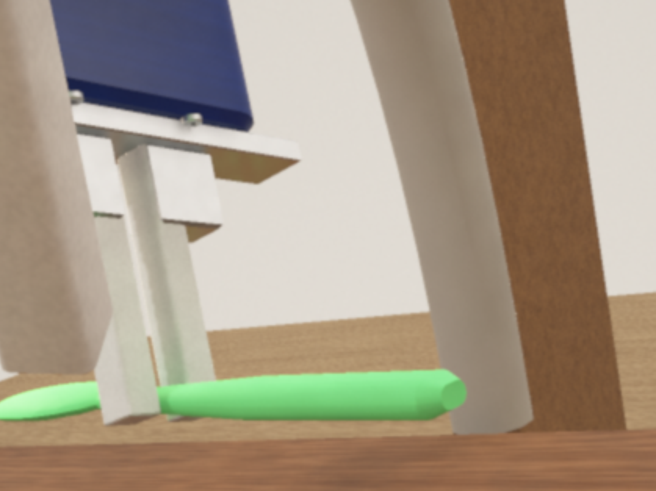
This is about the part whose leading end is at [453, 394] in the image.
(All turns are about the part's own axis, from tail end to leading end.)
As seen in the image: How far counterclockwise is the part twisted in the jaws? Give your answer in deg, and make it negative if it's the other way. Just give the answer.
14.8
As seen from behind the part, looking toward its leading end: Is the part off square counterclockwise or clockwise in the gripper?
Clockwise
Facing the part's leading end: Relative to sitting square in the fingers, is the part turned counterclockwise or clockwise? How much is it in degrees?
Counterclockwise, 14.8°
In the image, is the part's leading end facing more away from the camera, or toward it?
Toward
